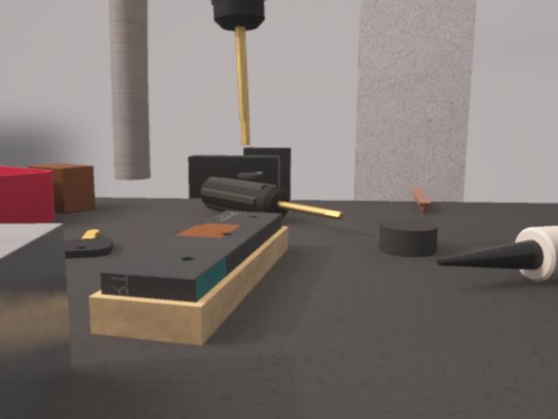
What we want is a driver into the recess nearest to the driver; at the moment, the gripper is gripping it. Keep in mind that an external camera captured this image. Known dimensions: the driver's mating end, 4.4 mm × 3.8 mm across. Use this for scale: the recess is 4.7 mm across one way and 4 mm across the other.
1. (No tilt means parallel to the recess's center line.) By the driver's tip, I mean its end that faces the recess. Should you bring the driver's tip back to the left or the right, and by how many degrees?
The left, 2.7°
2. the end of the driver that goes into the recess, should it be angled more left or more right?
left
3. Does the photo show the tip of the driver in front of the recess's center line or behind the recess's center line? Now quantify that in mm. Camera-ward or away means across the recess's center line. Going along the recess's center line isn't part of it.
Unclear from this view: somewhere between 4 mm in front and 6 mm behind. I'd look again from closer, or from another side.
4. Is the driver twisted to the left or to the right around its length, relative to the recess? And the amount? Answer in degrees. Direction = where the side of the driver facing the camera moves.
Can't tell exactly from this view: somewhere between 9.0° right and 55.0° right. I'd look again from closer, or from another side.
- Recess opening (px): (254, 216)
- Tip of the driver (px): (245, 144)
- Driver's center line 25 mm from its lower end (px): (242, 85)
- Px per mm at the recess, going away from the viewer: 0.4
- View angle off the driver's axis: 88.9°
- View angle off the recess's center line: 79.7°
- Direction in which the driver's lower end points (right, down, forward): [0.04, 0.99, 0.14]
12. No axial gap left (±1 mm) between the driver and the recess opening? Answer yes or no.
No
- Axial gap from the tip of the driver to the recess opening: 32 mm
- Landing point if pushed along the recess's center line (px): (246, 217)
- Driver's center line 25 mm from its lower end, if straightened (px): (245, 84)
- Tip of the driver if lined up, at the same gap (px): (254, 144)
